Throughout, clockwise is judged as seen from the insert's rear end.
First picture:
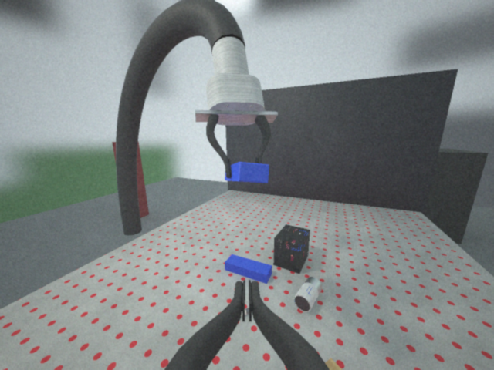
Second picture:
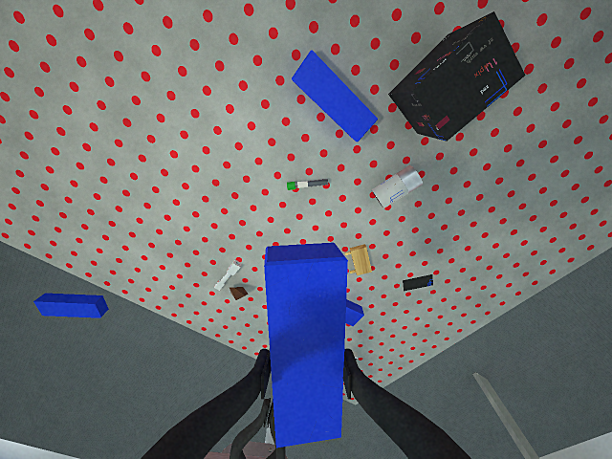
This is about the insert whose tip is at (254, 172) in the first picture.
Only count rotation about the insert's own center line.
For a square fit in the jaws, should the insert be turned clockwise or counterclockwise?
Clockwise

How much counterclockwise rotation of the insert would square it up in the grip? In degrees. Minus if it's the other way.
-8
